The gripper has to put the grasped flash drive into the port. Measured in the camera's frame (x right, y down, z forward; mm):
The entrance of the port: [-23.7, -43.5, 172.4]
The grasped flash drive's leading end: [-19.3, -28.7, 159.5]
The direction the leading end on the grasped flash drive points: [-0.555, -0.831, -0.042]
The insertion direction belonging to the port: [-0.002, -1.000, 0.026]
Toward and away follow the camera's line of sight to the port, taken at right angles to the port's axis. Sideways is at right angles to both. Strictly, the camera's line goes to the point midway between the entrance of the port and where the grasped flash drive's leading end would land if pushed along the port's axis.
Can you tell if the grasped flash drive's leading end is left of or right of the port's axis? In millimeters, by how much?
3 mm right
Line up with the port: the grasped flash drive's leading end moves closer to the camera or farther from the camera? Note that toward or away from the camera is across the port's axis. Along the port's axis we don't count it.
Farther
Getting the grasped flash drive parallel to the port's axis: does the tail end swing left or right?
Left
